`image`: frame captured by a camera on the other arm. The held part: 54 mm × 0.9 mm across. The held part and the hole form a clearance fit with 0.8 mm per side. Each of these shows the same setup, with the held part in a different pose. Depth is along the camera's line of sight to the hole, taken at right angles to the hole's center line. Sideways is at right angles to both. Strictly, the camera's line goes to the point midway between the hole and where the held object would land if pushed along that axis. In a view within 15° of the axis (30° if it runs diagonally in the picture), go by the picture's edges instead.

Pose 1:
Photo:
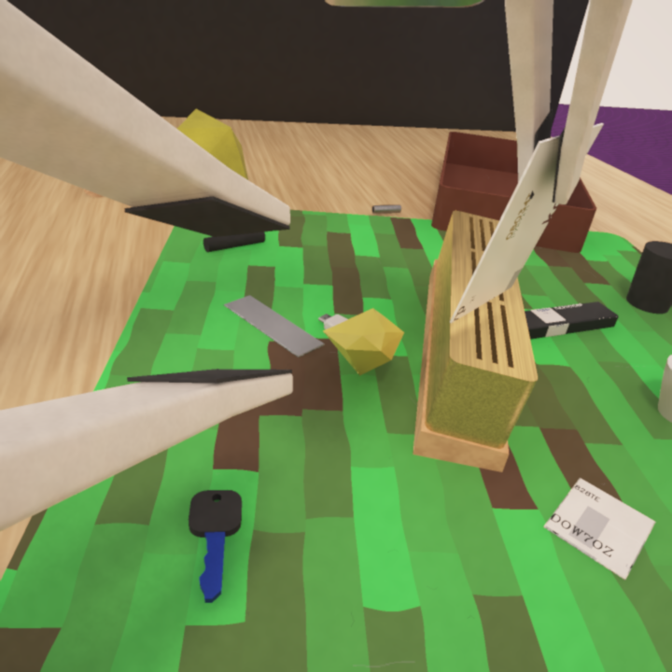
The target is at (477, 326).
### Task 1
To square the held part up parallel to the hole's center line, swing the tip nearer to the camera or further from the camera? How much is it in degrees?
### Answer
nearer, 7°

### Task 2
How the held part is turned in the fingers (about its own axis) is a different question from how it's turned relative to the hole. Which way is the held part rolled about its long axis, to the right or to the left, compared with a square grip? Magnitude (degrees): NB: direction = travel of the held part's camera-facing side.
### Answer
left, 12°

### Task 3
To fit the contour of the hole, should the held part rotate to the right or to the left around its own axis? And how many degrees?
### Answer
right, 33°

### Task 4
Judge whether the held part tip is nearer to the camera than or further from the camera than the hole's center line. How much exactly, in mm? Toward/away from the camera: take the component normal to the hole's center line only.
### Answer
further, 11.9 mm

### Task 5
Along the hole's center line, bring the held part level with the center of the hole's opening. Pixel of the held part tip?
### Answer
(478, 314)

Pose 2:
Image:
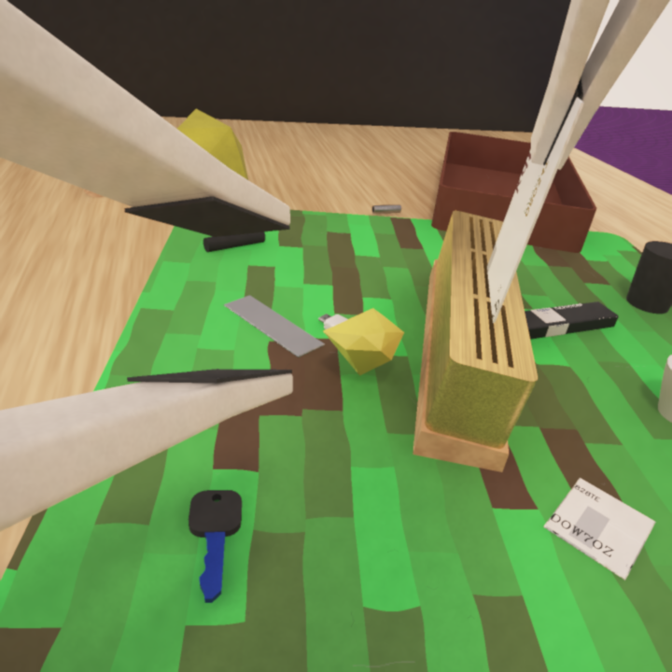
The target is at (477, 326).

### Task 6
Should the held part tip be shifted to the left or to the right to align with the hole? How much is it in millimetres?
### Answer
0.0 mm

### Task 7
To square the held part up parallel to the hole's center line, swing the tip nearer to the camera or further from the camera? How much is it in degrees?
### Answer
0°

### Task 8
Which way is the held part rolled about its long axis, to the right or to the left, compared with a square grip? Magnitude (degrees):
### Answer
0°

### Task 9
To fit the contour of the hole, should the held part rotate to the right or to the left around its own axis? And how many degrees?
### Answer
0°

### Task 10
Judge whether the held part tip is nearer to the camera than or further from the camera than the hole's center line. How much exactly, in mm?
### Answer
0.0 mm

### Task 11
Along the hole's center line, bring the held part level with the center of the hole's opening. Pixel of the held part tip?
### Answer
(477, 326)

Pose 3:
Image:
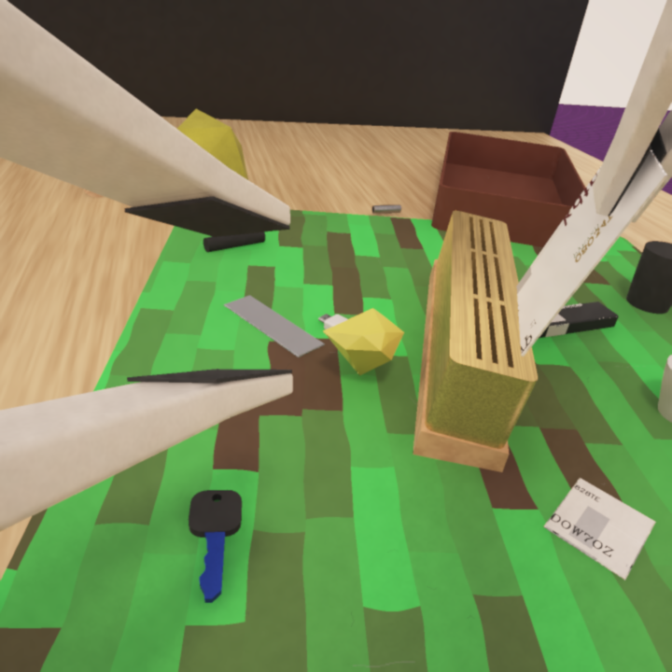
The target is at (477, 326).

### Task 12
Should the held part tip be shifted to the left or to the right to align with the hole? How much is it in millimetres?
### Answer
left, 16.1 mm

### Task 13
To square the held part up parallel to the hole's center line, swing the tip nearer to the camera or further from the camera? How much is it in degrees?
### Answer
nearer, 4°

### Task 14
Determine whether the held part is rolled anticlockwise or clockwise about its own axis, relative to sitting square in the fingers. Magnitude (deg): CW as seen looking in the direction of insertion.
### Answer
clockwise, 1°

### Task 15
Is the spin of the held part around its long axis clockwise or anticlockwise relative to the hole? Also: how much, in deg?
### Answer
0°

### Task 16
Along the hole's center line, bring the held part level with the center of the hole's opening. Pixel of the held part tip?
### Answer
(512, 335)

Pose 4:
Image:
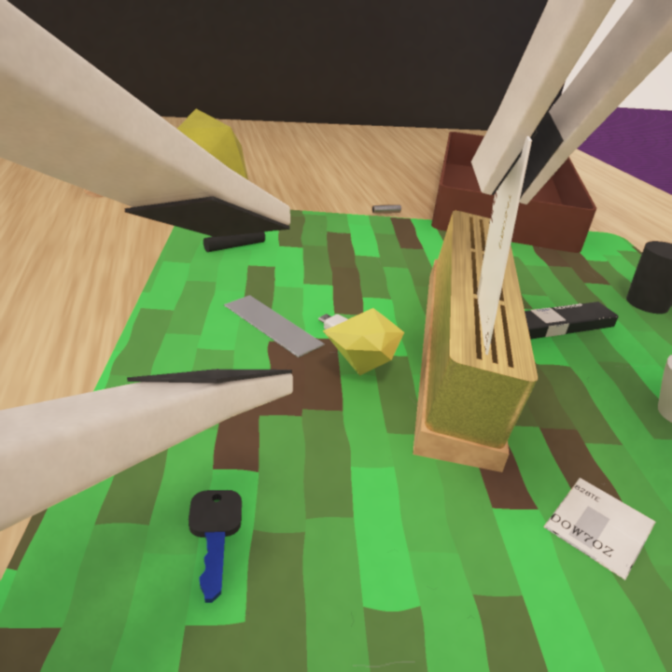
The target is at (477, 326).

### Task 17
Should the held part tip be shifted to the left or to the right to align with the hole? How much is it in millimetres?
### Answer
left, 1.2 mm

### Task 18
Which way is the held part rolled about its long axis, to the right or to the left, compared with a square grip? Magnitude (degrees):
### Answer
left, 19°

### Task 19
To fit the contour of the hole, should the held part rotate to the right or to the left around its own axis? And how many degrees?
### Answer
left, 2°

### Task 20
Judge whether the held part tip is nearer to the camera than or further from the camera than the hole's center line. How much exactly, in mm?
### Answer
nearer, 5.1 mm

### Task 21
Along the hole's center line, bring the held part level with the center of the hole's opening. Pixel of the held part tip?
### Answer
(478, 332)

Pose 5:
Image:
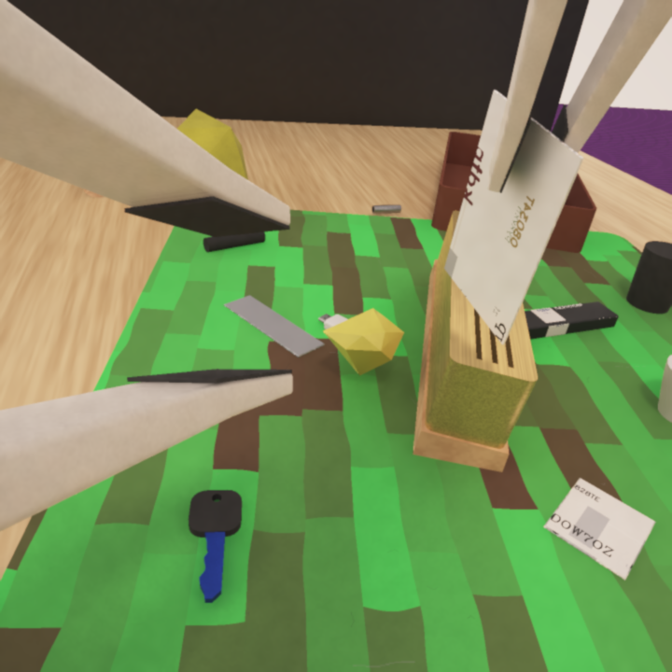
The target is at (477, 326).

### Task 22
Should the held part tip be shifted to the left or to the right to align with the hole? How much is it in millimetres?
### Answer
right, 5.8 mm

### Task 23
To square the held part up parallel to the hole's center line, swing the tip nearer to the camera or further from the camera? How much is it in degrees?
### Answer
nearer, 12°

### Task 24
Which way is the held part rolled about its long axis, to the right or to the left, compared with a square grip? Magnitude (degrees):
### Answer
right, 32°

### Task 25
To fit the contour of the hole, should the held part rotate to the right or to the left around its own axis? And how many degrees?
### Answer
left, 32°

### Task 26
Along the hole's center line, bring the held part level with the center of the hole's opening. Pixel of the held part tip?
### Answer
(465, 322)

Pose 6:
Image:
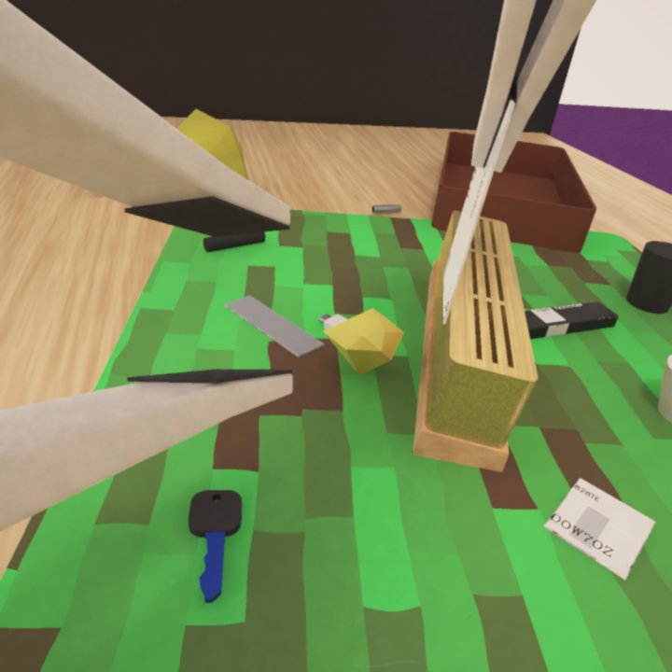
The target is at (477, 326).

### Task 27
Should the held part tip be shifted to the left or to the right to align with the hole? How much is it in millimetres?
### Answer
right, 18.6 mm

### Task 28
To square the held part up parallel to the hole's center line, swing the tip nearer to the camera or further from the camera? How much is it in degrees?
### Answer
further, 2°

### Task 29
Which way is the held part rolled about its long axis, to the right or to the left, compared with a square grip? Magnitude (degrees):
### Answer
0°

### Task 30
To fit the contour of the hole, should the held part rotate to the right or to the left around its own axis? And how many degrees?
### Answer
0°

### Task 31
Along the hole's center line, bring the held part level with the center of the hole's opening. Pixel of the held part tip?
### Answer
(436, 319)

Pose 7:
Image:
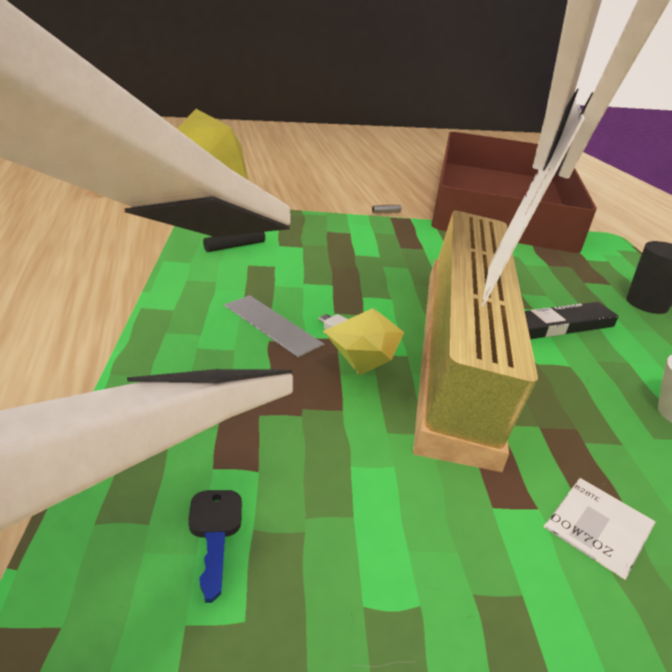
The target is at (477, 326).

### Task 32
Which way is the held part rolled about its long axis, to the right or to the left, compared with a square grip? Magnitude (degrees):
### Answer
right, 9°

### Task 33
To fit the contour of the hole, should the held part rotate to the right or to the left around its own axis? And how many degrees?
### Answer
right, 8°

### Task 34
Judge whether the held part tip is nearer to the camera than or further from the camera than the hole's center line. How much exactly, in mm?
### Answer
further, 25.6 mm

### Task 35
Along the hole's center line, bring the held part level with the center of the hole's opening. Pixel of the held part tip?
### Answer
(480, 301)
